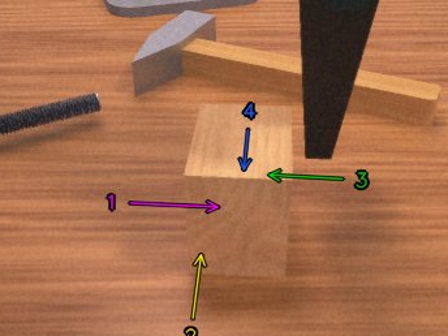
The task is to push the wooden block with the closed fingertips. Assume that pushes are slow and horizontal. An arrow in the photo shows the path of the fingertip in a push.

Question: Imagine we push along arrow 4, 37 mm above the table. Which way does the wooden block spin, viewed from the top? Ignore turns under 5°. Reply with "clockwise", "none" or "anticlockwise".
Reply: none
